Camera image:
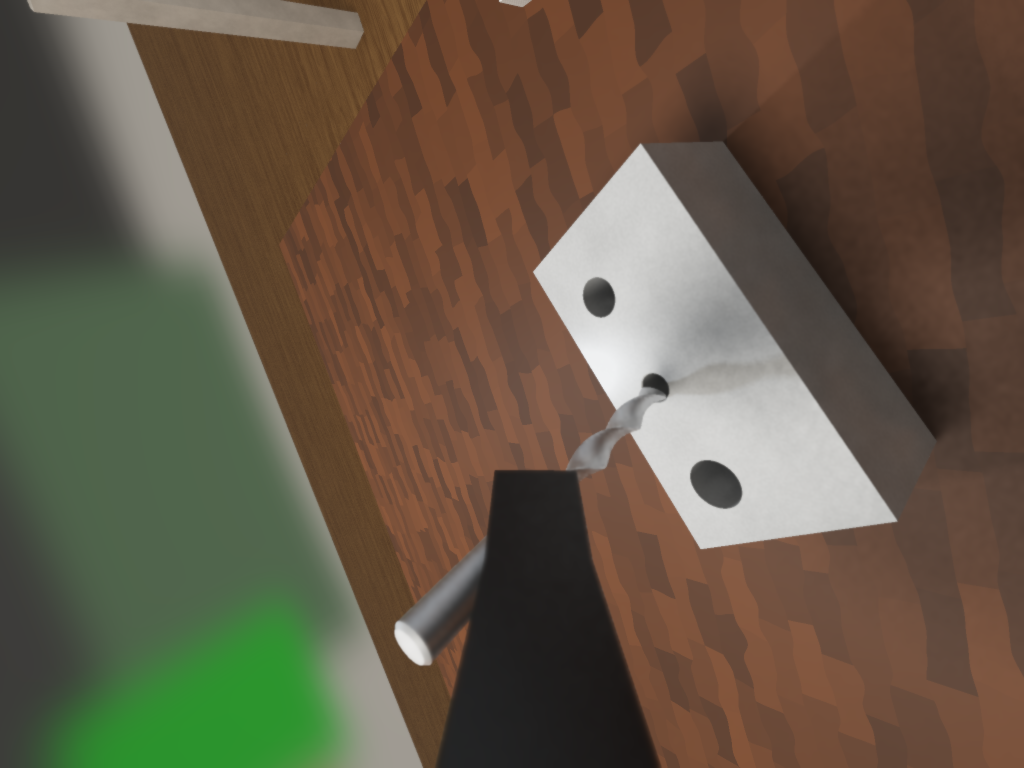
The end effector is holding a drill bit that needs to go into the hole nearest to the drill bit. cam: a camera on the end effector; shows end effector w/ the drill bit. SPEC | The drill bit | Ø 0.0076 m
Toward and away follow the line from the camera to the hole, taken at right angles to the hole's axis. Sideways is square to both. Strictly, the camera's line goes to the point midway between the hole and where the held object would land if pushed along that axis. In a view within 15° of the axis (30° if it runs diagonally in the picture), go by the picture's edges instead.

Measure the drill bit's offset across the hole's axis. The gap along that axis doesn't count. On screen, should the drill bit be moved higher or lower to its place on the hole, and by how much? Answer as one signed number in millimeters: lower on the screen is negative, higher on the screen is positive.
+1 mm
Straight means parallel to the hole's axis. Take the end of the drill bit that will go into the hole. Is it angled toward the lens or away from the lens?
Away from the lens
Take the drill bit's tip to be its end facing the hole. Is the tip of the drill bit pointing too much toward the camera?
No
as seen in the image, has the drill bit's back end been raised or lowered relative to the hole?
it's been lowered.
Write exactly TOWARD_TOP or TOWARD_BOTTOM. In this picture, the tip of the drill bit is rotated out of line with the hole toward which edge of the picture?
TOWARD_TOP
